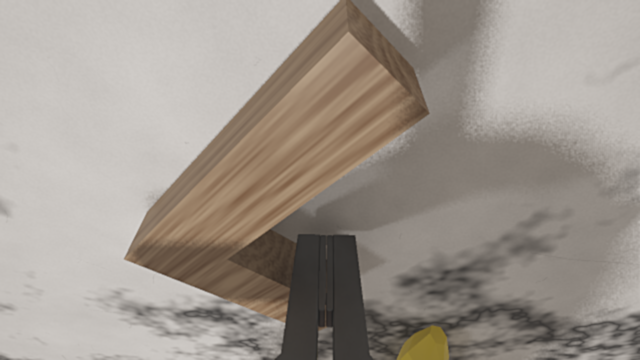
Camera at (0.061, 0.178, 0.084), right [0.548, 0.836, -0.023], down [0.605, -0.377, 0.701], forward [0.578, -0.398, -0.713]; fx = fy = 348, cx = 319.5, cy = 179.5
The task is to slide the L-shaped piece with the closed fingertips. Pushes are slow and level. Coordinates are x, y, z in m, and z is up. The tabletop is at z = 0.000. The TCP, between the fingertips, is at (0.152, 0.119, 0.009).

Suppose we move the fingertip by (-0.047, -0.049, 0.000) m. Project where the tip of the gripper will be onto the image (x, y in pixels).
(137, 221)

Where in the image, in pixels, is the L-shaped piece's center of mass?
(262, 222)

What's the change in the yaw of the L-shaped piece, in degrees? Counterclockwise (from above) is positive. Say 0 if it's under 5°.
-39
